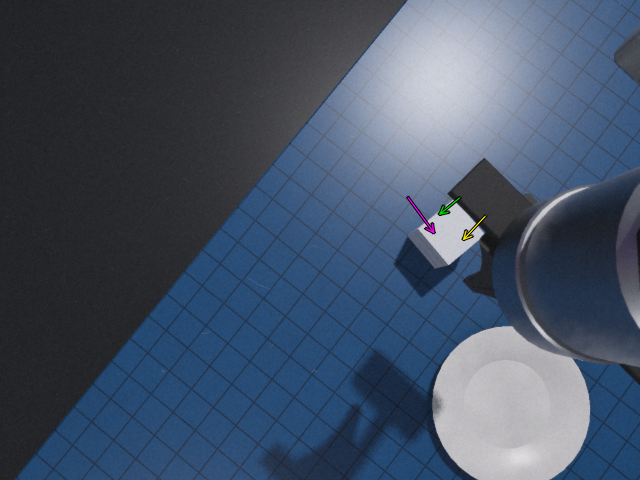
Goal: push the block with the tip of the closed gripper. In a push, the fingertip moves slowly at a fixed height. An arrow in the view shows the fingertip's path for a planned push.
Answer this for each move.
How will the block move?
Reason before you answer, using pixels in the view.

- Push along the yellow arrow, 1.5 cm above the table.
Center of mass: (444, 235)
Path: (485, 216) to (463, 239)
Looking along the push, its line passes 1.7 cm left of the center of mass.
Pushing on the left turns it clockwise.
Answer: It slides, and turns clockwise by about 10° (seen from above).
